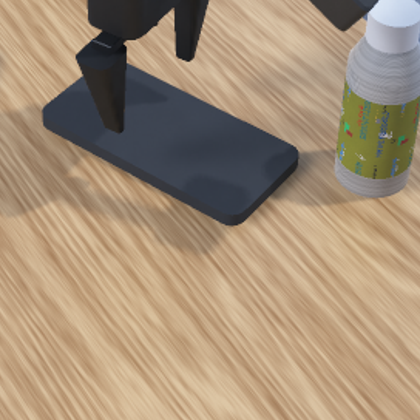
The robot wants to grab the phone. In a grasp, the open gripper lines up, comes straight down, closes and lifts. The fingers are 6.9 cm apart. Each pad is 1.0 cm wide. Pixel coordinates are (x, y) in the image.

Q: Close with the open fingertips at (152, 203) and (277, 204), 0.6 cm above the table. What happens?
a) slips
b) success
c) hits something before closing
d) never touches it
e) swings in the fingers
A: a
